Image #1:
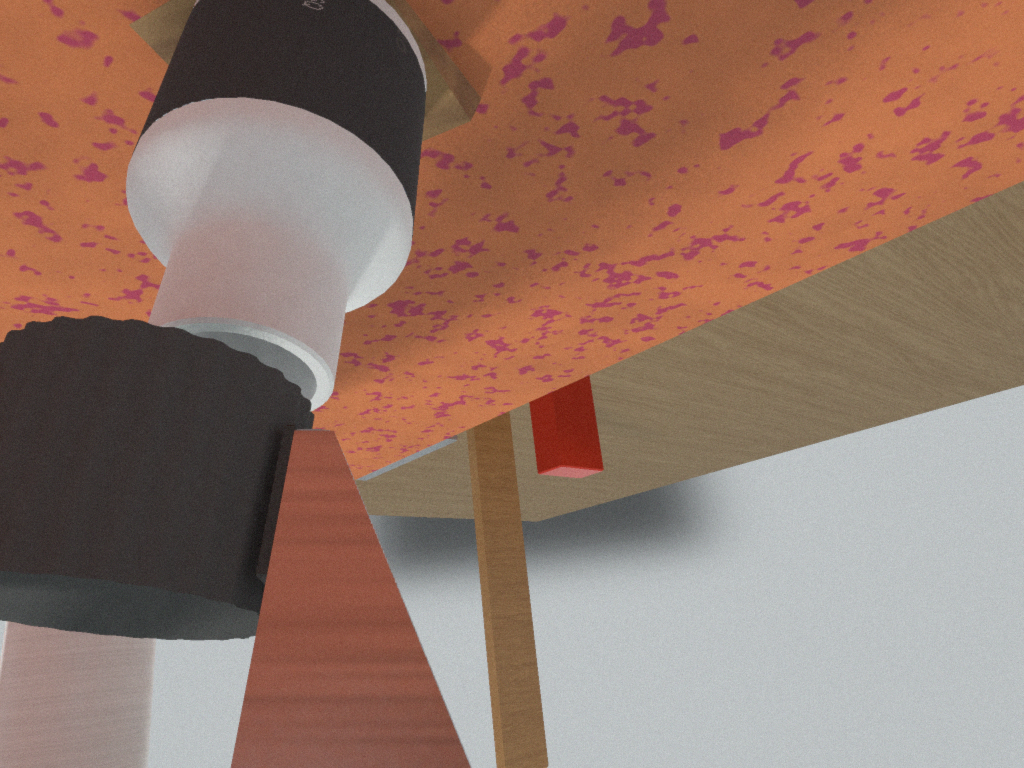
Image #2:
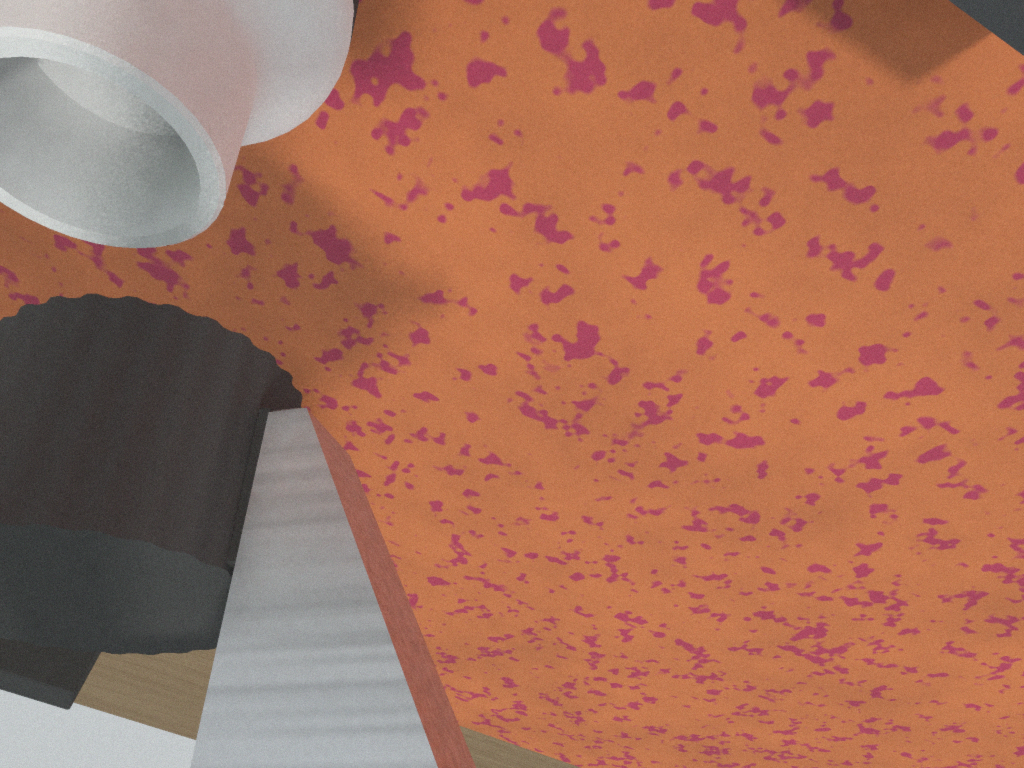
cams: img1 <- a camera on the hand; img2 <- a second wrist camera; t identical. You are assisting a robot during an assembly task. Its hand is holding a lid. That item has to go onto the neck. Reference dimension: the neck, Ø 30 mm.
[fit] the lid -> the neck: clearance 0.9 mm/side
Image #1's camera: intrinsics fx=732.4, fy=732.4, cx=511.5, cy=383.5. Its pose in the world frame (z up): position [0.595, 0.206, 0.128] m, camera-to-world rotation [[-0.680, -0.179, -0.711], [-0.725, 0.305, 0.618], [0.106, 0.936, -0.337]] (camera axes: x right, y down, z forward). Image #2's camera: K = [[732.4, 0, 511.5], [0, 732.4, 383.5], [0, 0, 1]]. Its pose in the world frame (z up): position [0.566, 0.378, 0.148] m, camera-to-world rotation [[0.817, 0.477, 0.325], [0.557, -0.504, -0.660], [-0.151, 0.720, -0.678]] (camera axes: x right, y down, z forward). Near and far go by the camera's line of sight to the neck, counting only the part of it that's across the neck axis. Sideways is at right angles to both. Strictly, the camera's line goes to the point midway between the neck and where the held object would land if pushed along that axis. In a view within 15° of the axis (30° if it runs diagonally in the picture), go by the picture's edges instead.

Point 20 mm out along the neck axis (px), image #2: (16, 299)
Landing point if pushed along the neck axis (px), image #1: (198, 287)
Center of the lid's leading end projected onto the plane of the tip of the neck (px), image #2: (188, 286)
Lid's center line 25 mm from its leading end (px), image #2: (89, 591)
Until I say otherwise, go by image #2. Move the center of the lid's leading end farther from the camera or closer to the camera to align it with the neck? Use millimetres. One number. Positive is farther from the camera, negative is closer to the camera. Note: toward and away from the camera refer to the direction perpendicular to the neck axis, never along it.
-16.1
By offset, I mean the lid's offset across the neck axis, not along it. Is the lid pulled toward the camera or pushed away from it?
pushed
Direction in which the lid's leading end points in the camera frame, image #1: [0.04, -0.88, 0.47]
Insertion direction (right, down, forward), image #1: [0.00, -0.84, 0.54]
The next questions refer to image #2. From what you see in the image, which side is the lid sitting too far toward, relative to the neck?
The right
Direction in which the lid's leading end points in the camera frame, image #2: [-0.02, -0.80, 0.60]
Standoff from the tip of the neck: 17.2 mm
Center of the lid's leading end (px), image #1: (166, 396)
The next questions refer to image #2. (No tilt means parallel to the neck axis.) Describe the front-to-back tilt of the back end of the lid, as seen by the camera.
Leaning toward the camera
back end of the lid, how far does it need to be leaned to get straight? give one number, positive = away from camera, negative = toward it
+4°
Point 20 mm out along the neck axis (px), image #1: (211, 490)
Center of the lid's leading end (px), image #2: (155, 395)
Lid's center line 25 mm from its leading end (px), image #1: (105, 602)
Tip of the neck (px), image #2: (82, 158)
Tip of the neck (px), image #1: (239, 376)
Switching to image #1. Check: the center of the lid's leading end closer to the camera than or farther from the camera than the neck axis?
Closer
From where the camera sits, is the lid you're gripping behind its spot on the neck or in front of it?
In front
